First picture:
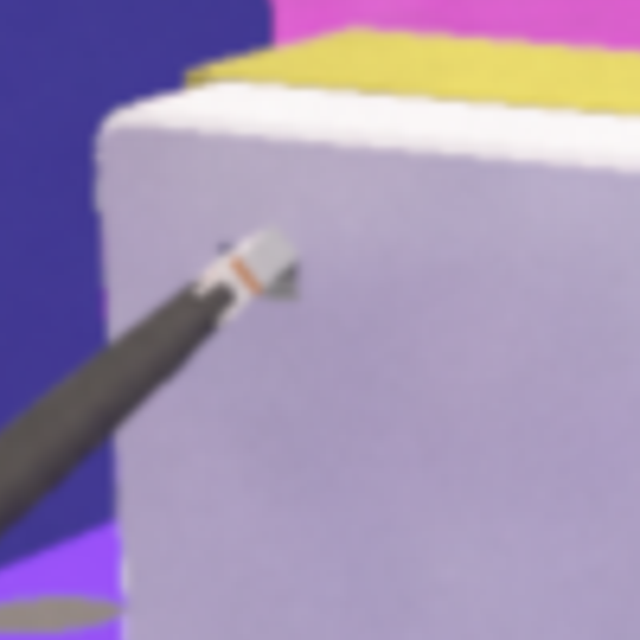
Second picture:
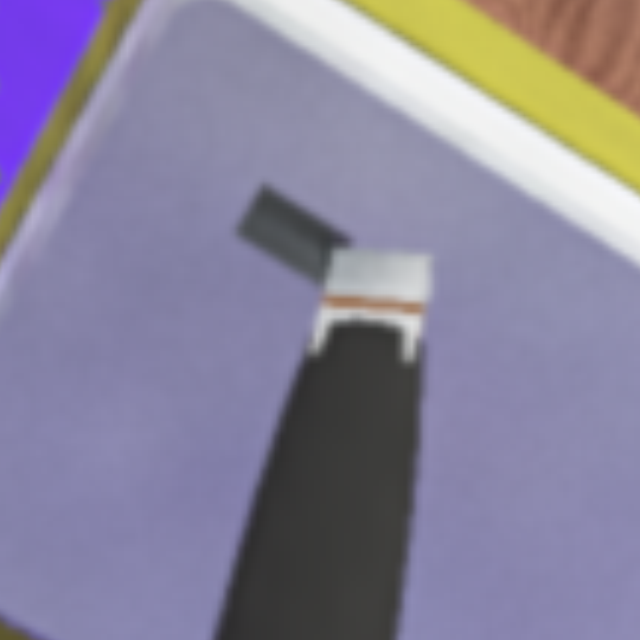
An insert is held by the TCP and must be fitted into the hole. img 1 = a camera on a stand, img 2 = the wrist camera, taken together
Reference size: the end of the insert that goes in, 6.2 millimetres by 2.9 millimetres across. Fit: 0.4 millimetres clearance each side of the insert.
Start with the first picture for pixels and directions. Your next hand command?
Tilt the insert's back end 17° up in the image and 4° closer to the camera, pivoting on its tip. Roll it 30° clockwise, as seen from its back end. Move the insert 0.1 cm down in the image and 0.6 cm farther from the camera. Then guide it straight in.
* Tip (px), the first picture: (262, 255)
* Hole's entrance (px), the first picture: (258, 272)
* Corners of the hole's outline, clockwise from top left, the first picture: (218, 243), (296, 251), (299, 302), (220, 294)
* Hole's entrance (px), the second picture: (293, 236)
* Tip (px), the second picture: (382, 269)
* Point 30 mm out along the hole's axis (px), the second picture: (290, 418)
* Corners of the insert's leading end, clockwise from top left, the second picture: (334, 246), (432, 253), (429, 293), (333, 285)
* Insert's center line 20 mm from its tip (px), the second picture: (339, 476)
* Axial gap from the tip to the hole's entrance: 0.6 cm
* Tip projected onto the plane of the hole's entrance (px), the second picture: (380, 238)
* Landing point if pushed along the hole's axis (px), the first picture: (312, 240)
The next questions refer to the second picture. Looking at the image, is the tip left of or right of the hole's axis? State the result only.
Right
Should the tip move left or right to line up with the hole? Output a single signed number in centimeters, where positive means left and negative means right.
+0.6
